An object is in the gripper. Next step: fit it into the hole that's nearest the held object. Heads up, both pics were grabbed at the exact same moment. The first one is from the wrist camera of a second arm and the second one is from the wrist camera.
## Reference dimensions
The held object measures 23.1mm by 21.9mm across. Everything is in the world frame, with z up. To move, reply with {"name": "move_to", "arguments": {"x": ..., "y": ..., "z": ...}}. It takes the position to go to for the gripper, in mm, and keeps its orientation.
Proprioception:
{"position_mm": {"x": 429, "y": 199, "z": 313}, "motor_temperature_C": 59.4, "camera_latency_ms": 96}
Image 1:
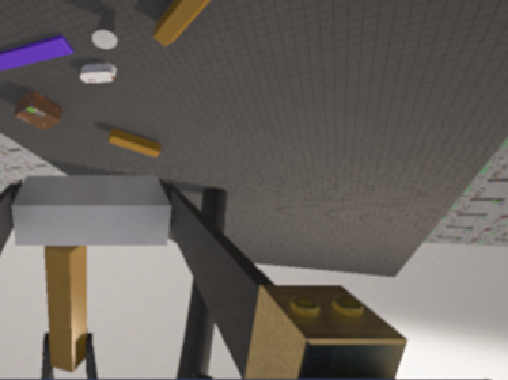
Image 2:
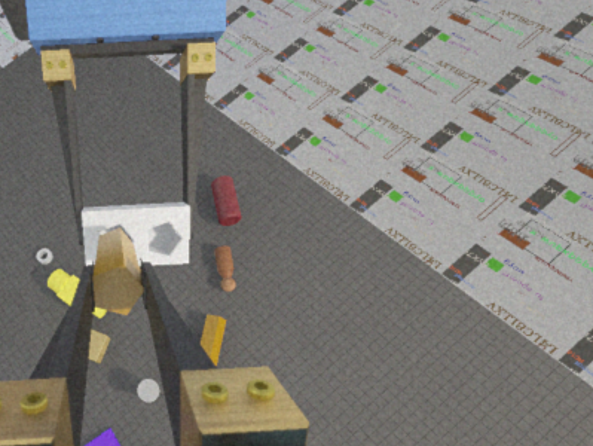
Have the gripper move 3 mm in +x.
{"name": "move_to", "arguments": {"x": 432, "y": 199, "z": 313}}

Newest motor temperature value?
59.4 C
